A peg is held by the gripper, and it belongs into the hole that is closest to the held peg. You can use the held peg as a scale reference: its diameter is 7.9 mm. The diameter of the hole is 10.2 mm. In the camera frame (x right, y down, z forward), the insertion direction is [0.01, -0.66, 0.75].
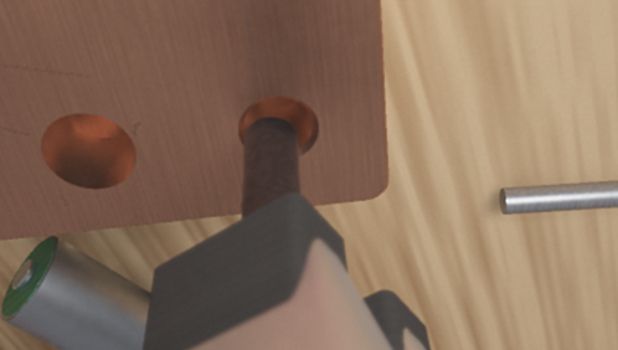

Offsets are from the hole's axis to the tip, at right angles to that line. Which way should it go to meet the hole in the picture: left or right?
Right

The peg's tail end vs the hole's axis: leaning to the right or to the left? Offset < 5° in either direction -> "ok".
ok

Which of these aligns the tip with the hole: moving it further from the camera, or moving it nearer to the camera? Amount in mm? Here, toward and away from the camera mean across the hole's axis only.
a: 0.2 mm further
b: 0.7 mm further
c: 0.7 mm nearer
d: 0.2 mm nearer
c

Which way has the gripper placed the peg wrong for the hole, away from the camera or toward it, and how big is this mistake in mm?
Away from the camera, 0.7 mm.
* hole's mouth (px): (278, 130)
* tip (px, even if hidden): (270, 135)
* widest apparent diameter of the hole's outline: 70 px
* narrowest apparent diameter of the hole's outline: 56 px
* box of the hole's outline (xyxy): [243, 100, 313, 157]
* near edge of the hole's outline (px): (278, 100)
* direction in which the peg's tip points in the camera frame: [0.01, -0.66, 0.75]
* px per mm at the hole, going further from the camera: 5.6
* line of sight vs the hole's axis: 35.7°

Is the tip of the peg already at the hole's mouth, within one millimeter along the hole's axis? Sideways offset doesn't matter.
yes
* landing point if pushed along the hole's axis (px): (270, 134)
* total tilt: 0.0°
